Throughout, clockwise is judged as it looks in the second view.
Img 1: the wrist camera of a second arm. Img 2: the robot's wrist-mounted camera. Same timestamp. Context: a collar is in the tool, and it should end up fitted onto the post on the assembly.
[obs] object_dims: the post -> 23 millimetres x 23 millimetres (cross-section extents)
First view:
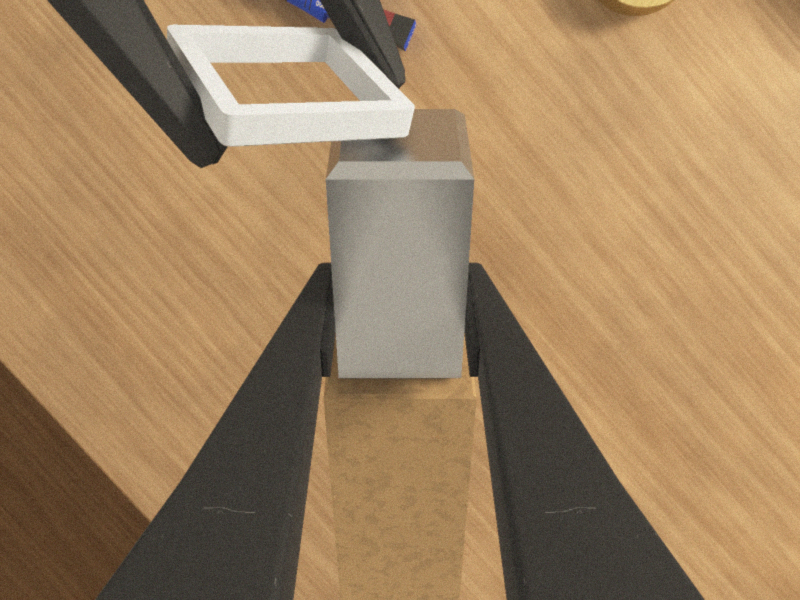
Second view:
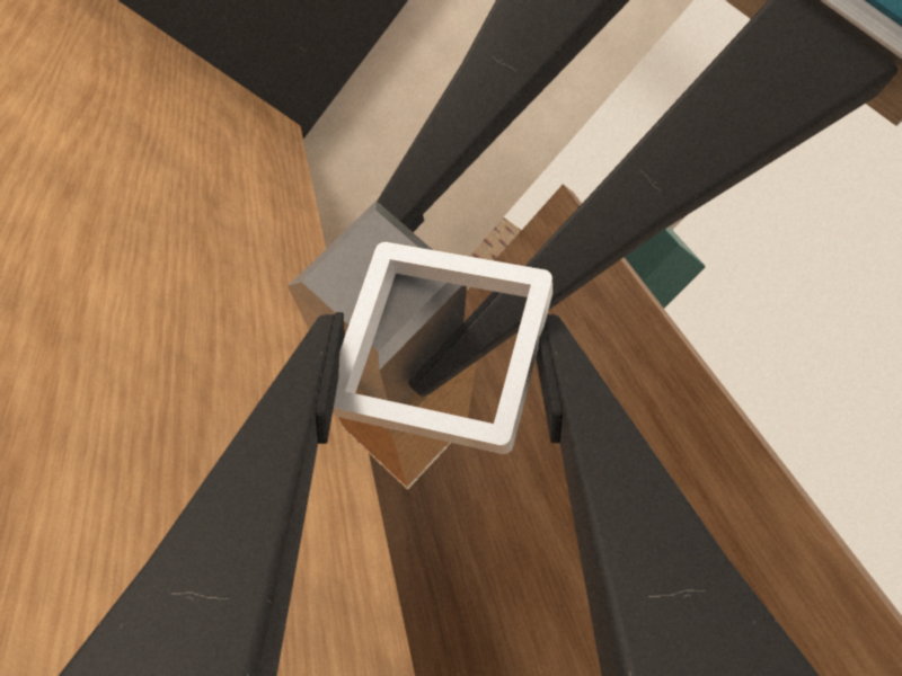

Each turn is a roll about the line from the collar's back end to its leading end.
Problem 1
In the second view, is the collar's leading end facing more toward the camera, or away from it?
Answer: away
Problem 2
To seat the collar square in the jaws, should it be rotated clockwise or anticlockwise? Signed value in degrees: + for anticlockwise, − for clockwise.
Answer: 16
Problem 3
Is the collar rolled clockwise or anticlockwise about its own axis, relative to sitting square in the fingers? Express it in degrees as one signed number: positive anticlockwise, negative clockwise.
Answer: -16
